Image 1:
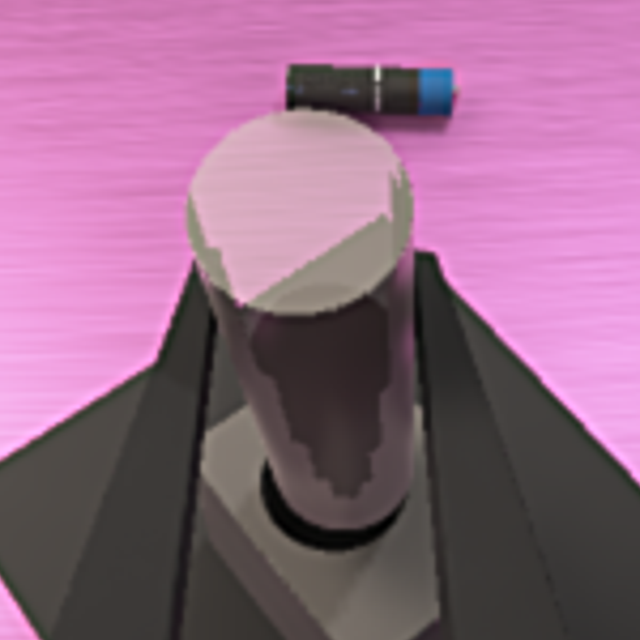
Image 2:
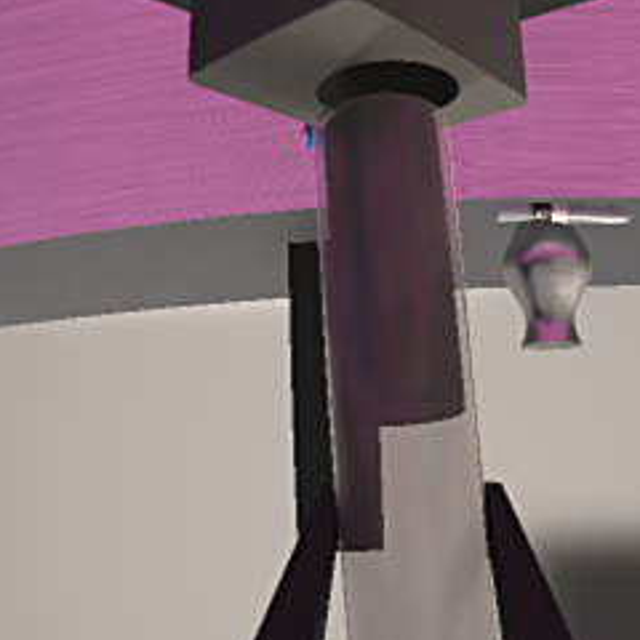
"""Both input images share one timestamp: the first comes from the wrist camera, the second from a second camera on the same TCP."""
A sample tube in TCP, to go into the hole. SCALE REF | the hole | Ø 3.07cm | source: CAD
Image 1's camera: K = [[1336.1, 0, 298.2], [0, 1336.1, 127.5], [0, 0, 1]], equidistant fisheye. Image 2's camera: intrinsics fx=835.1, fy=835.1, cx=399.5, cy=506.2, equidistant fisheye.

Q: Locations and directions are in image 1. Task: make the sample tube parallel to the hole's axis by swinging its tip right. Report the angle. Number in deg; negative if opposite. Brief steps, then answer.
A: Tip at [344, 463]
50 mm back along its center line: [330, 382]
If it were straight, that would be at [343, 347]
The difference has a component of 14.2 px left
At about 5.94 px/mm, that's 14.2 / 5.94 = 2.4 mm
Its tail end leans asin(2.4 / 50) = 3° that way, so its tip points right
=> -3
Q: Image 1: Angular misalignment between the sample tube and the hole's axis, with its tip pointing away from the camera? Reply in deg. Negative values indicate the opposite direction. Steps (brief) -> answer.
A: If it were straight, the sample tube would be seen about 23° from end-on
It's seen about 16° from end-on
Its tail end leans 23 - 16 = 7° toward the camera, so its tip points away from the camera
=> 7
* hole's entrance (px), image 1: [334, 482]
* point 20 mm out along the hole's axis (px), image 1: [333, 443]
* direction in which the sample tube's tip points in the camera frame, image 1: [0.08, 0.50, 0.86]
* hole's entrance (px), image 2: [388, 92]
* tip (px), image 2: [379, 124]
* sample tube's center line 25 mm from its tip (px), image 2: [388, 228]
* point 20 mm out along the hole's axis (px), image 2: [391, 177]
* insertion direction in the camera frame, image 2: [-0.04, -1.00, -0.06]
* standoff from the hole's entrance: 7.0 mm
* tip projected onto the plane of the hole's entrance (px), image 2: [378, 95]
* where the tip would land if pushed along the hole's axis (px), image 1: [344, 476]
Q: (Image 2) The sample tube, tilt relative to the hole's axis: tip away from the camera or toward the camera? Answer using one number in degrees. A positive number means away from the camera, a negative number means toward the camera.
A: 7
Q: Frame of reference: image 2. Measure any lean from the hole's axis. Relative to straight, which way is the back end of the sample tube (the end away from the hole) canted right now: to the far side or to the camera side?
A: Camera side
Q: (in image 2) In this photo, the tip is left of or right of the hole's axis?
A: left
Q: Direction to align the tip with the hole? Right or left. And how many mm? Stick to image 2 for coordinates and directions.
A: right, 2.1 mm
